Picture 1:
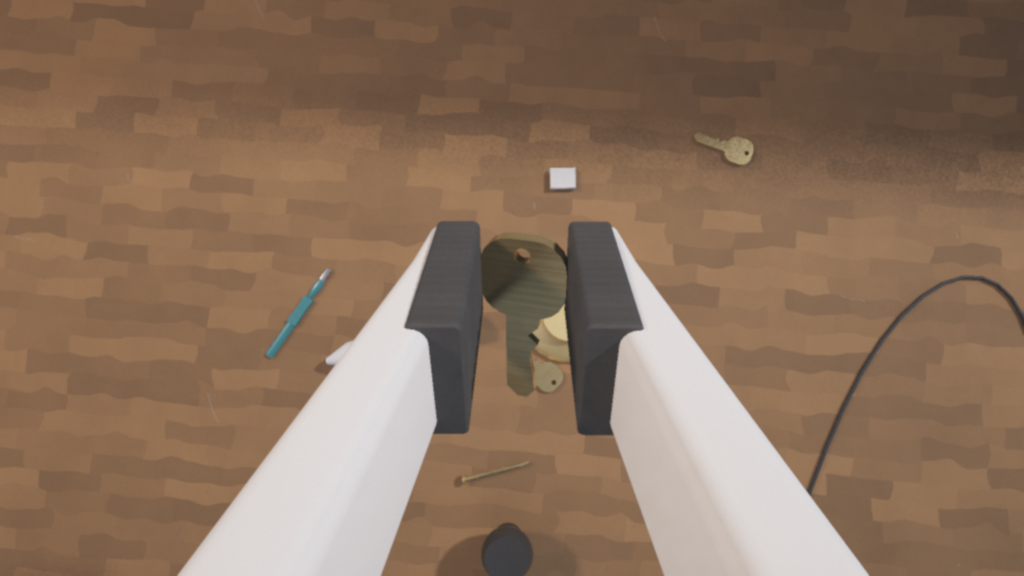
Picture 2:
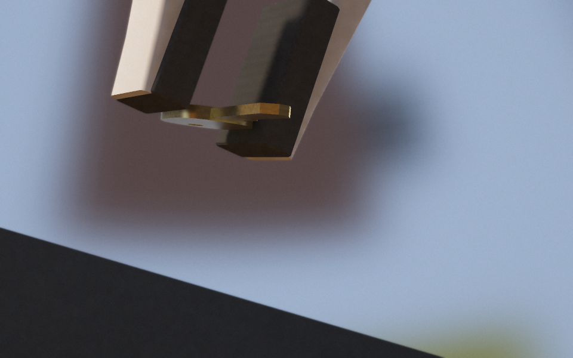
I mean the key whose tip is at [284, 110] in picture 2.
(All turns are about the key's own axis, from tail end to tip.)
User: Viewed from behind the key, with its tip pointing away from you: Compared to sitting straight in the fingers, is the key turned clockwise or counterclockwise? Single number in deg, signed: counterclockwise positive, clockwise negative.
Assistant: -15

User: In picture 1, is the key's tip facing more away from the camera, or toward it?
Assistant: Away
